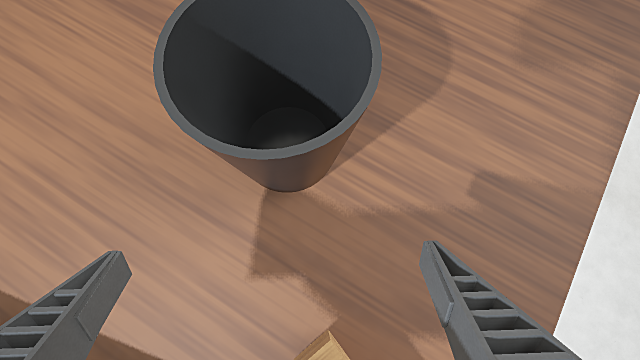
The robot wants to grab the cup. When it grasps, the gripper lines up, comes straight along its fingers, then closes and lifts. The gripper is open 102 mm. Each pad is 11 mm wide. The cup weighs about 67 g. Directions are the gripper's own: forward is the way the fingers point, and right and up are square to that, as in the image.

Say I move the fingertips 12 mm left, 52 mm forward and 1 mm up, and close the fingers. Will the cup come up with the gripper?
No.

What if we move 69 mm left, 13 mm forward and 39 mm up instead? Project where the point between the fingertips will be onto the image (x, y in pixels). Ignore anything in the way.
(45, 145)

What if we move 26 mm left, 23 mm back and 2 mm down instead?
(181, 324)

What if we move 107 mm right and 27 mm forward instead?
(533, 202)

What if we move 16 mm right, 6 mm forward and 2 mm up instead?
(320, 240)

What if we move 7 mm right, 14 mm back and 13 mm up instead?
(291, 261)

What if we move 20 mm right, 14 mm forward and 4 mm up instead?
(330, 220)

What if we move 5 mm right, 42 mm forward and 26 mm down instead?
(297, 232)
